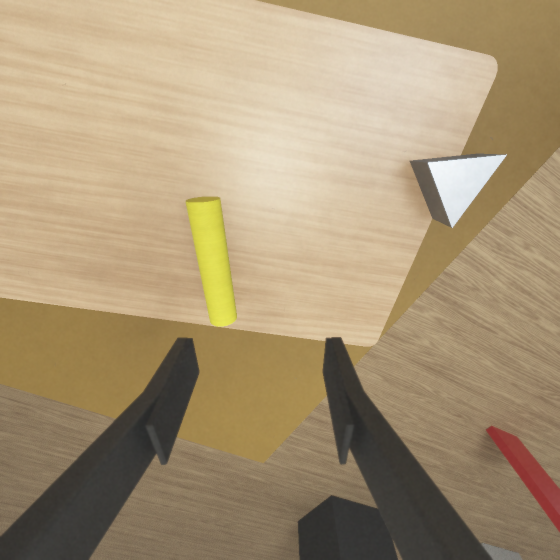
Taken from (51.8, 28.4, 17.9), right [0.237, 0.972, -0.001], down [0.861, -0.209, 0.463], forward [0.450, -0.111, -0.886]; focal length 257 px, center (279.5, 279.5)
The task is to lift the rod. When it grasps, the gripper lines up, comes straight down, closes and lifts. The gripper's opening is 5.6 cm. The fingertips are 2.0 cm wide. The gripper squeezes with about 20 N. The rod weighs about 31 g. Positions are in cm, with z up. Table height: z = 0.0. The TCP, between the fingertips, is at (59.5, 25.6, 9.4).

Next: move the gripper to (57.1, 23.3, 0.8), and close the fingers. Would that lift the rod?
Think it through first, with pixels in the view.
Open fingertips: (188, 248) and (267, 247)
Their height above the table: 0.8 cm
Way in: clear.
The fingers overlap it by 1.4 cm from their tips.
Width at the pads: 2.2 cm
Once gripped, the pads press on it head-on.
Weight: about 31 g
Center of mass: (214, 265), 1.2 cm horizontally from the middle of where it's gripped
The pads can hold that.
Answer: Yes

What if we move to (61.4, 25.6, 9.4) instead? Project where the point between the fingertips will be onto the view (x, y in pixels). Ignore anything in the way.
(271, 384)

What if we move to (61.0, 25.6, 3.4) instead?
(272, 307)
